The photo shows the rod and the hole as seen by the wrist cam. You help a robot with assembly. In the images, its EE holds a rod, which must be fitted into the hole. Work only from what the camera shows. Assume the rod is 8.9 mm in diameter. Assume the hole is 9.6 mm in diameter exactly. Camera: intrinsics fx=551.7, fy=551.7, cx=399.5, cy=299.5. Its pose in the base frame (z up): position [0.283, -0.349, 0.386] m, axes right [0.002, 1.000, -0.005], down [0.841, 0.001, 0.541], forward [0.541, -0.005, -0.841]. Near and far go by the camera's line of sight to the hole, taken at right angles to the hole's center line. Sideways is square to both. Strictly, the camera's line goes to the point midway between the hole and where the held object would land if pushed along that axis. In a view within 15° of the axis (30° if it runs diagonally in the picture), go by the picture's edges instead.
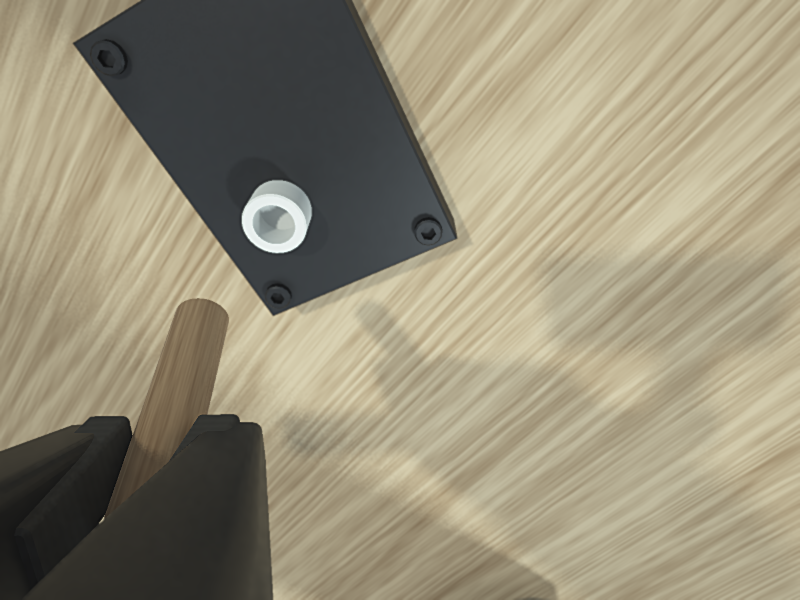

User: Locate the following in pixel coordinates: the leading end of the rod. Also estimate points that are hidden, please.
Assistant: [202, 317]
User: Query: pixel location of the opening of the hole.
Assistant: [273, 225]
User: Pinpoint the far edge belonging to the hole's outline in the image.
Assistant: [265, 241]
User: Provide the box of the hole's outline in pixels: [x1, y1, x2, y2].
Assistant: [252, 205, 295, 244]
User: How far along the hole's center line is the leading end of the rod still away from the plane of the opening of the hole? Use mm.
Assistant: 34.4 mm
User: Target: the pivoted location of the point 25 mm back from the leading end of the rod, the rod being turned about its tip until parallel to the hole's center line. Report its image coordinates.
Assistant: [145, 423]
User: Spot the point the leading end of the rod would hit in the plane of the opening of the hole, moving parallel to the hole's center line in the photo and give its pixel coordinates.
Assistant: [249, 230]
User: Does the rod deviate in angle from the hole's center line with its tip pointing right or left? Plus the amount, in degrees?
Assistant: left, 8.1°
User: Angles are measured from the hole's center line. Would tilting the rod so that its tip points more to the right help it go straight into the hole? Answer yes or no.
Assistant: yes
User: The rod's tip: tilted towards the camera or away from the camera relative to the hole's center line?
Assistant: towards
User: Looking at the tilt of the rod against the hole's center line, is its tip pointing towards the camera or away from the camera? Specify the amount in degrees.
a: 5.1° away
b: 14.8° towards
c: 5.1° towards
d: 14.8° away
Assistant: c
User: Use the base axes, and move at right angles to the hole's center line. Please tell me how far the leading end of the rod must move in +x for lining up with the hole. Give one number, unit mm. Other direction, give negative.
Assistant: -1.4
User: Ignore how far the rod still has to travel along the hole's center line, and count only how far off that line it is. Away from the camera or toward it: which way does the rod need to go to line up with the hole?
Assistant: toward
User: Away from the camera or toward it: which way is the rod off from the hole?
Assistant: away
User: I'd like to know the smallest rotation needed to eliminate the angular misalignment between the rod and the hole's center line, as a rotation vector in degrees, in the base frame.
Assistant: [4, -8, 0]
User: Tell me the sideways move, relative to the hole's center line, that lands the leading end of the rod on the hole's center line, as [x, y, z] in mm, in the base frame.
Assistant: [-1.4, 5.7, 0.0]
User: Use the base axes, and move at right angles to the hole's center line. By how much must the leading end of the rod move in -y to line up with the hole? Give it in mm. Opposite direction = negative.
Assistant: -5.7
